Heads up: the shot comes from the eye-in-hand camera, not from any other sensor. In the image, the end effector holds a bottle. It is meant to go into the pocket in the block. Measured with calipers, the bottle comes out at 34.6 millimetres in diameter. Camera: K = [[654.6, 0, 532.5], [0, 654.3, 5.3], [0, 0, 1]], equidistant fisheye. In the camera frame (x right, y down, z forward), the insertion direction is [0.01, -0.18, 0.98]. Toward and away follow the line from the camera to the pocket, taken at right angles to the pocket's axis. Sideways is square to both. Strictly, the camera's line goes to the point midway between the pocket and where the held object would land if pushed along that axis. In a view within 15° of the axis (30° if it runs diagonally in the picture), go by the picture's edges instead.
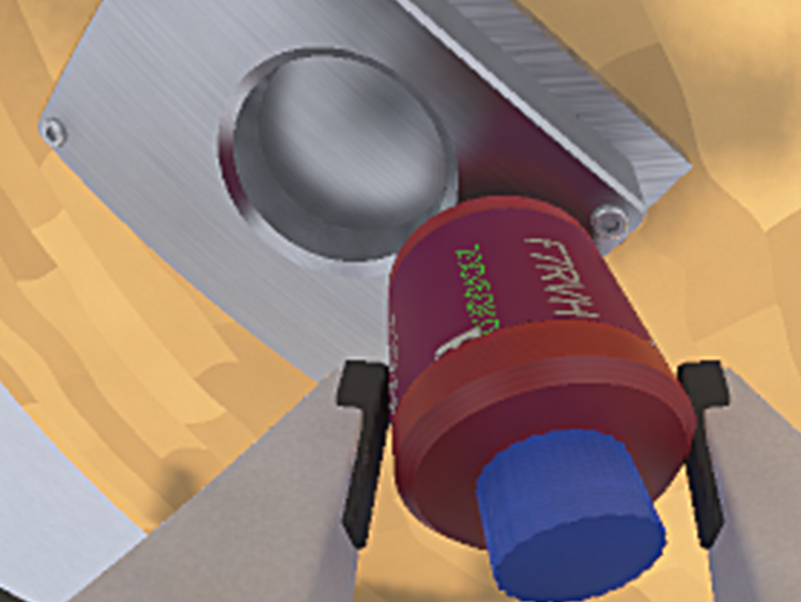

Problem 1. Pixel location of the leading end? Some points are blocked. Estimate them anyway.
(495,284)
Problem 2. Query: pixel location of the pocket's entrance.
(331,171)
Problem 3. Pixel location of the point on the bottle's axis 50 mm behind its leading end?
(572,532)
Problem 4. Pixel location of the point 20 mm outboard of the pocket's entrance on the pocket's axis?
(289,231)
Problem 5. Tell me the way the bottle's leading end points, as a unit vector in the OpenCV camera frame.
[-0.20, -0.16, 0.97]
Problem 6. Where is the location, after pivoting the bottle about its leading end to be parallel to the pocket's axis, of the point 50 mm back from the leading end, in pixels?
(467,543)
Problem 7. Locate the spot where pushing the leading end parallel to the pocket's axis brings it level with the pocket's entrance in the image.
(496,273)
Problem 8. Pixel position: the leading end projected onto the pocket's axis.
(325,179)
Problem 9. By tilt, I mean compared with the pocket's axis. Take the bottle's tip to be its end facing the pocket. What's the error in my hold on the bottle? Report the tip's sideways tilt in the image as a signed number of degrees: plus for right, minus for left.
-10.9°
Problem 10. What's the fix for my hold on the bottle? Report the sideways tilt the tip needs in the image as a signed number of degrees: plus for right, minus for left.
10.9°
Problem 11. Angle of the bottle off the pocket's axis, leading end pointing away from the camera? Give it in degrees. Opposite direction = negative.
5.5
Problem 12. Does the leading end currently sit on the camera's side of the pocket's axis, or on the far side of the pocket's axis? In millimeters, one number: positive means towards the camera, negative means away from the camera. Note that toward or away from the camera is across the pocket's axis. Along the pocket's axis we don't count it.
-7.7
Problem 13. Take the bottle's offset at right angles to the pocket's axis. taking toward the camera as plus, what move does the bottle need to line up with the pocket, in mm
+7.7 mm
